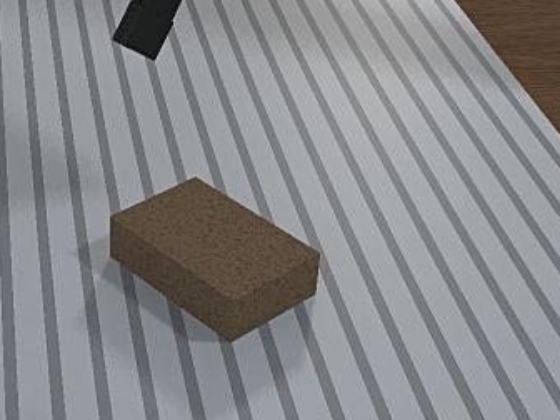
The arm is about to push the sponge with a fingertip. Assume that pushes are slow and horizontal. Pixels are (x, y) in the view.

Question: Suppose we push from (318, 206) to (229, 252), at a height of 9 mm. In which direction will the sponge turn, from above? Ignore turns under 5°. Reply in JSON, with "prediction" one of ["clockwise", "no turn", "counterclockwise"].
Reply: {"prediction": "no turn"}
